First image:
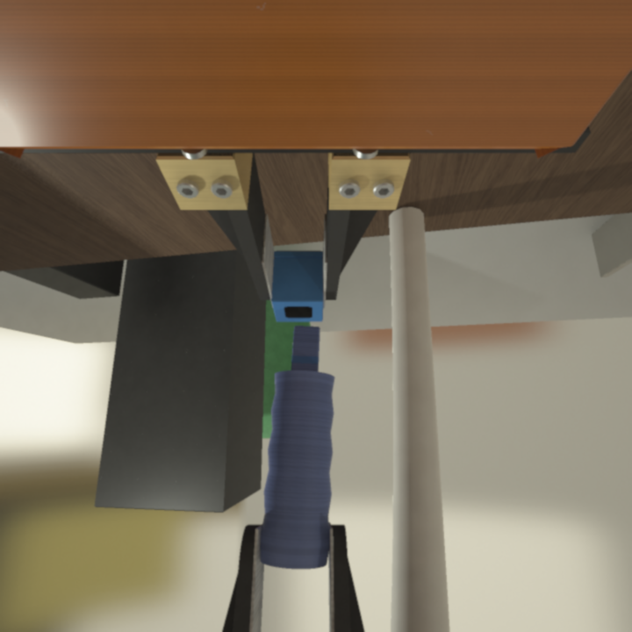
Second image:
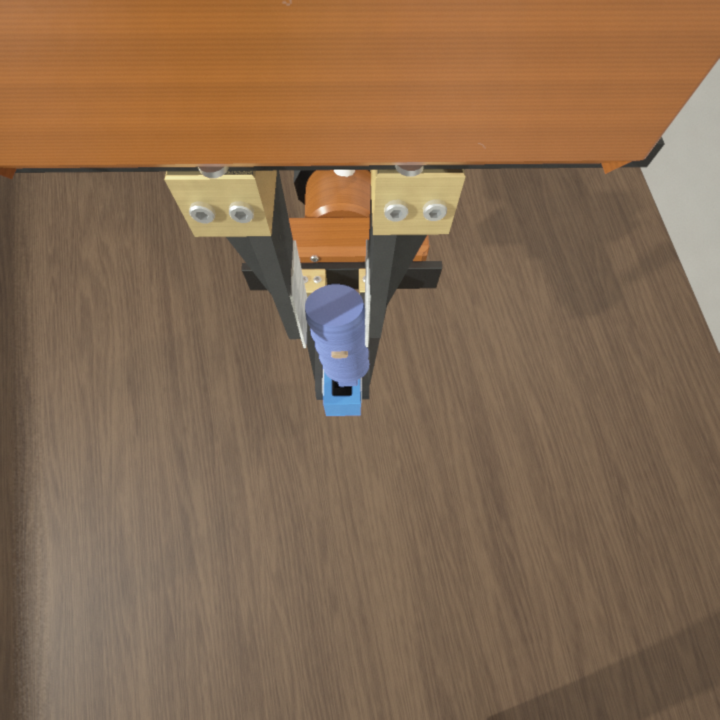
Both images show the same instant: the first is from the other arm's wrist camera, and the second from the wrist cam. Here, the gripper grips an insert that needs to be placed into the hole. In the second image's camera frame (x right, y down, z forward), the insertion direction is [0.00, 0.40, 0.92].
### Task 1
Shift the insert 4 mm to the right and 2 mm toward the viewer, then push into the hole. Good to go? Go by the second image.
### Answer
No. That move goes the wrong way. Swing the insert's tail end 3° to the right, pivoting on its tip. Shift the insert 4 mm to the left and 2 mm toward the viewer. Then push it straight in.
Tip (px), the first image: [307, 330]
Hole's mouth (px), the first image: [298, 312]
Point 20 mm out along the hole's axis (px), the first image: [297, 359]
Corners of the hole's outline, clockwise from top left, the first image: [283, 306], [312, 306], [312, 318], [285, 318]
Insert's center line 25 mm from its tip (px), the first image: [303, 394]
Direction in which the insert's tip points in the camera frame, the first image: [0.05, -0.92, 0.38]
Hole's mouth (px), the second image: [342, 386]
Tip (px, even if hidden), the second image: [348, 377]
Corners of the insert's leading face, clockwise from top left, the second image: [339, 369], [357, 368], [357, 385], [339, 386]
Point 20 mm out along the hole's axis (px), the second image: [340, 372]
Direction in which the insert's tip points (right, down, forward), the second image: [0.04, 0.37, 0.93]
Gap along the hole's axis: 9 mm
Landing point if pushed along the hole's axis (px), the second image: [348, 383]
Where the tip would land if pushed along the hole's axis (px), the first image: [307, 310]
